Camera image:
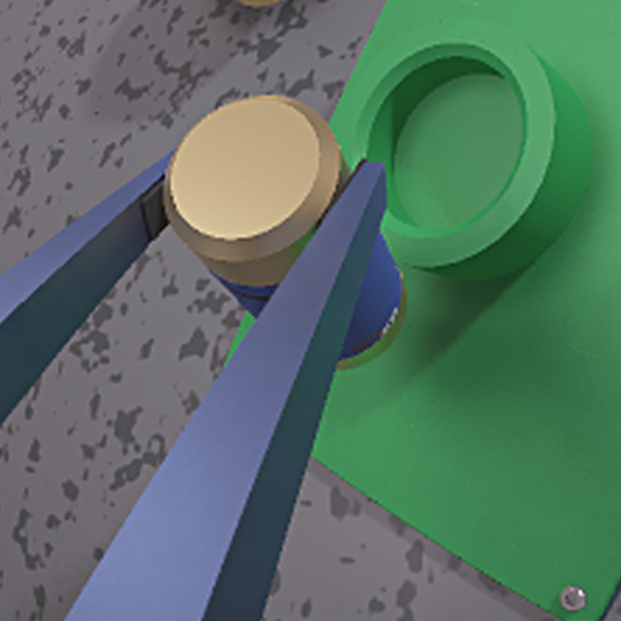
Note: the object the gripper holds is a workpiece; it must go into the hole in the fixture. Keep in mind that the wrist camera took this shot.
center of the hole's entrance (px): (434, 137)
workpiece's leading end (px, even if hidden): (341, 308)
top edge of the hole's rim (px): (465, 53)
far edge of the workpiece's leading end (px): (296, 283)
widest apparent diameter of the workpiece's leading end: 113 px
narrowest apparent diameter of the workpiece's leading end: 104 px
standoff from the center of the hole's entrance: 0.0087 m
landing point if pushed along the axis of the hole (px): (371, 314)
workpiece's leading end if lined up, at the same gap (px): (409, 123)
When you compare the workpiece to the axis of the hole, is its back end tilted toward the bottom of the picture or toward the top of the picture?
up
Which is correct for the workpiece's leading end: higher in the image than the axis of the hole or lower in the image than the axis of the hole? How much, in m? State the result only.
lower, 0.0342 m
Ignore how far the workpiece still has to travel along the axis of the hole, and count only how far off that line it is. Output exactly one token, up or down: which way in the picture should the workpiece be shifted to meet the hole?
up
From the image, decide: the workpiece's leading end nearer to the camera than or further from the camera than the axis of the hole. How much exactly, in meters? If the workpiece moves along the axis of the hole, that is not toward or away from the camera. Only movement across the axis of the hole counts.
further, 0.0003 m
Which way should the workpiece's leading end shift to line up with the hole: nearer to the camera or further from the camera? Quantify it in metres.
nearer, 0.0003 m
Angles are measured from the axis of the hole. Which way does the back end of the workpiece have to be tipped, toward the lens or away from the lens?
Away from the lens
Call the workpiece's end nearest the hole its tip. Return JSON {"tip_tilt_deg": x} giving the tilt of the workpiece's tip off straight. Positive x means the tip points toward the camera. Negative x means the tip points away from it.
{"tip_tilt_deg": -15}
